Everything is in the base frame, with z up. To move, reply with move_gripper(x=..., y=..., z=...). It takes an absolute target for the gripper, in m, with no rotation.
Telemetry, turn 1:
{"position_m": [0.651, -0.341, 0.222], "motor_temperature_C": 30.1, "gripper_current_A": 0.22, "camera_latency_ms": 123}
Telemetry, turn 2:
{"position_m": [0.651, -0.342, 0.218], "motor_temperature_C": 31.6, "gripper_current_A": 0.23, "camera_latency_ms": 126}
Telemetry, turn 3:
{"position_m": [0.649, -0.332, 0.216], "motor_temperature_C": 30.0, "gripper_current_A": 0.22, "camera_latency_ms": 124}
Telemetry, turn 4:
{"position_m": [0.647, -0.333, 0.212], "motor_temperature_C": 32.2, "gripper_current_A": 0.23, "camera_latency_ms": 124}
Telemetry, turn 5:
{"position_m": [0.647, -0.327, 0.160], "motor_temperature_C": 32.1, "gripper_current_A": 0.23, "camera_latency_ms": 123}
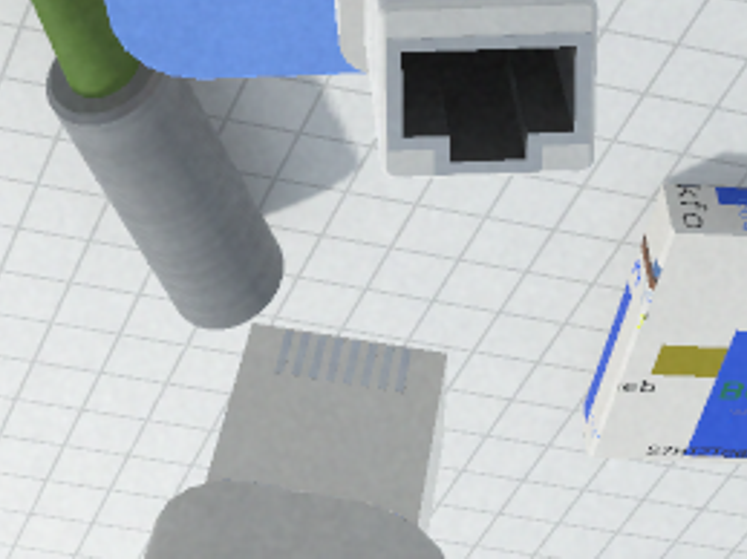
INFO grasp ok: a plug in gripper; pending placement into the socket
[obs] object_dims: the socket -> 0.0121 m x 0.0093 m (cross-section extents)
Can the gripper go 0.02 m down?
move_gripper(x=0.647, y=-0.327, z=0.140)
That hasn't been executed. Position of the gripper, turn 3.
[0.649, -0.332, 0.216]
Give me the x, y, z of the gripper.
[0.647, -0.327, 0.160]
